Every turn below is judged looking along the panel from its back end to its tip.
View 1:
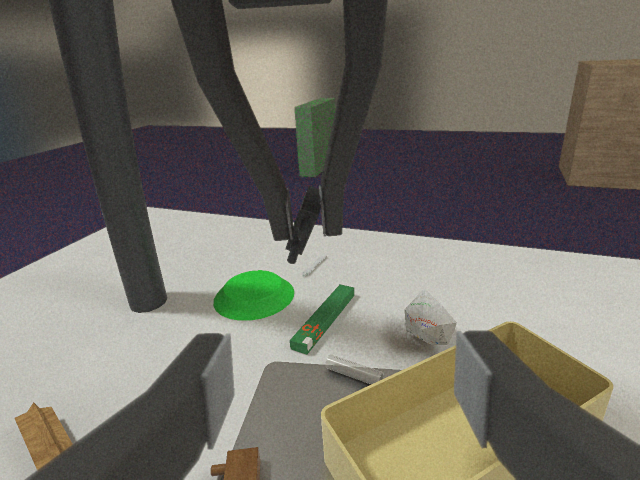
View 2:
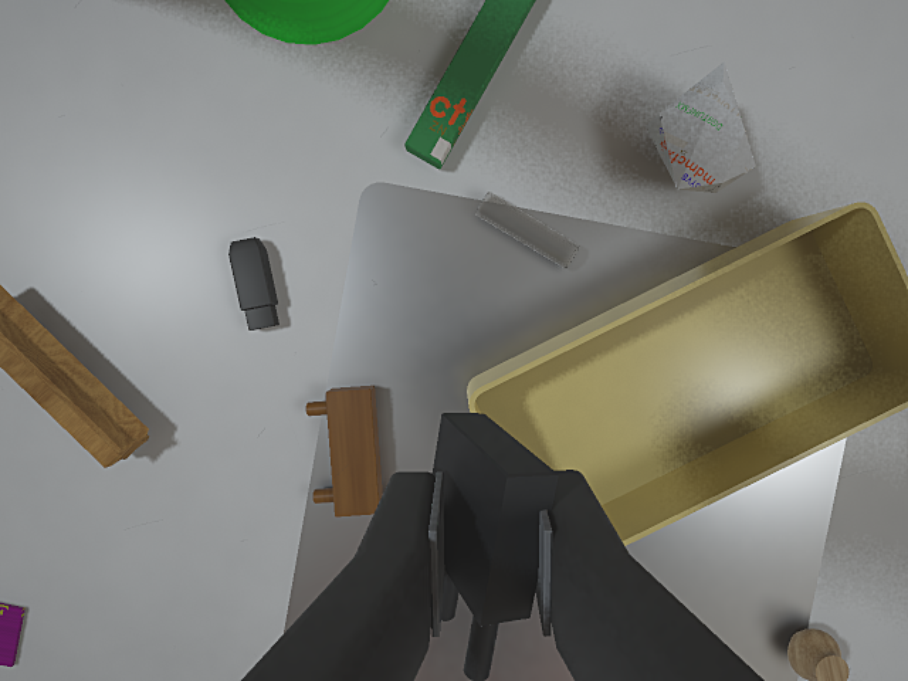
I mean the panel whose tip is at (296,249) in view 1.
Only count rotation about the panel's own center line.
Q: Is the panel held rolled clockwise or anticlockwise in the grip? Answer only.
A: anticlockwise
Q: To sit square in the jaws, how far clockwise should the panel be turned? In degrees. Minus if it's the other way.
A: +24.5
